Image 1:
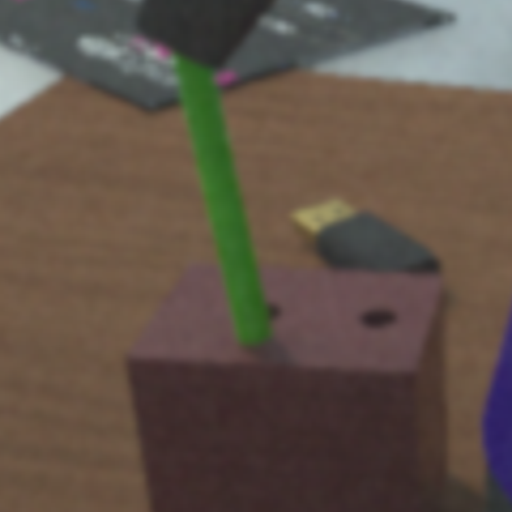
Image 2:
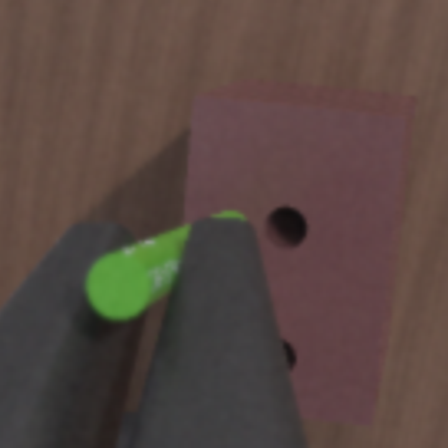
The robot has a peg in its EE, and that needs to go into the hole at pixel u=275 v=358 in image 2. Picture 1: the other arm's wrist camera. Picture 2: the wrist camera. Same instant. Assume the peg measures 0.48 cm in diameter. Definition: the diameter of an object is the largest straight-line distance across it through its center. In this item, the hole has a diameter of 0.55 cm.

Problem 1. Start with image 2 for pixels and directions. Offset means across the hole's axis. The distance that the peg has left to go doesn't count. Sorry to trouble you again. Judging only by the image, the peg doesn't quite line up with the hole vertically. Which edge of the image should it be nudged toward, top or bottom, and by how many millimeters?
Bottom, 16.9 mm
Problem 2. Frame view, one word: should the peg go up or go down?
down
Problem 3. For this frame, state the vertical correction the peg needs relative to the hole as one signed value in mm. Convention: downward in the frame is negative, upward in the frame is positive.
-16.9 mm
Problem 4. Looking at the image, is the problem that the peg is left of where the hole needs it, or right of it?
It's left of it.
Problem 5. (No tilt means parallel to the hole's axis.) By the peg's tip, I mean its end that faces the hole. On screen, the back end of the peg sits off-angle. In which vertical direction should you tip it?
Down
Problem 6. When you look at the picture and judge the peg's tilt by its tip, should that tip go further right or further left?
The tip should go further right.
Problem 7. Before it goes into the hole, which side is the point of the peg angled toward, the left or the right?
It's angled toward the left.
